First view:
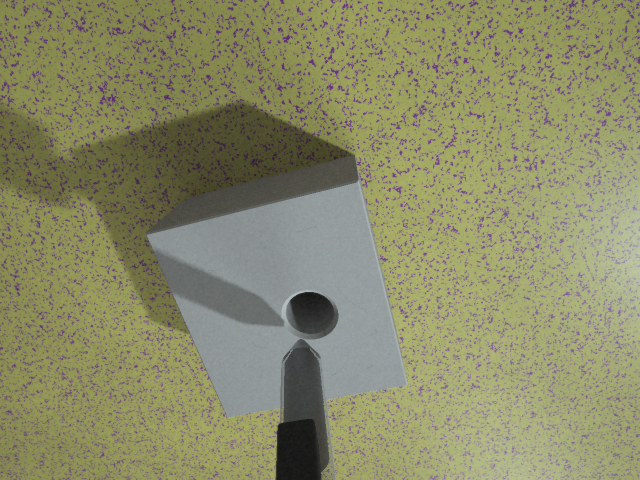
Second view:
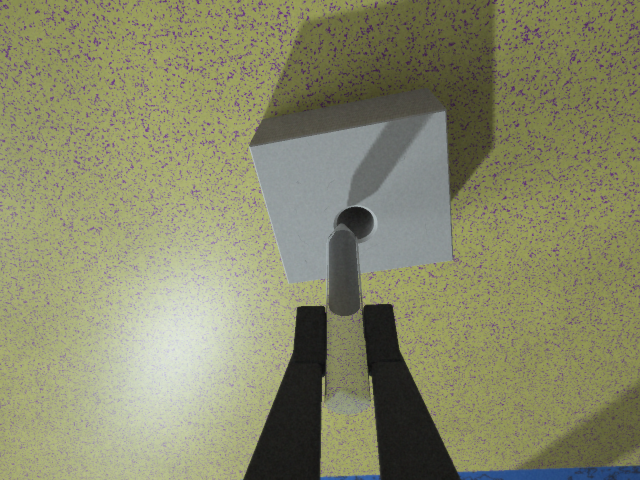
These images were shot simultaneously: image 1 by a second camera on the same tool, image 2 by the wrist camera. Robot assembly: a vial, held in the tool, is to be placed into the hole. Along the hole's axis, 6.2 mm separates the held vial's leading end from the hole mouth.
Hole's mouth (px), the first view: (309, 315)
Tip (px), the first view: (301, 343)
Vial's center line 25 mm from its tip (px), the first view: (303, 401)
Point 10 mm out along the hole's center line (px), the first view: (307, 334)
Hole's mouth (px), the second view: (355, 224)
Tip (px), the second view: (341, 226)
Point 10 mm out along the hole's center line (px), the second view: (356, 237)
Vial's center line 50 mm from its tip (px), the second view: (345, 324)
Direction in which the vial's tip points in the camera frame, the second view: [0.02, -0.60, 0.80]
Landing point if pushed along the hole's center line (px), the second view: (341, 218)
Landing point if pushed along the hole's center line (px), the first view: (302, 331)

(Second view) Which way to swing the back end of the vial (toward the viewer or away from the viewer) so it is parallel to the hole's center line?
Toward

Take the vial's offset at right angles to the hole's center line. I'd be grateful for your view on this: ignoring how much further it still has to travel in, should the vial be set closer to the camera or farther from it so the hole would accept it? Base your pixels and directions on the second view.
farther

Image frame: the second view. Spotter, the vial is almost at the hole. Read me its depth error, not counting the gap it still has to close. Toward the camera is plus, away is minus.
+3 mm

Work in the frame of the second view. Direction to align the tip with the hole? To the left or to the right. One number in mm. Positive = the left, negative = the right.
-5

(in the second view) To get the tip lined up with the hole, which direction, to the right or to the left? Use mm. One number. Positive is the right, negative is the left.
5
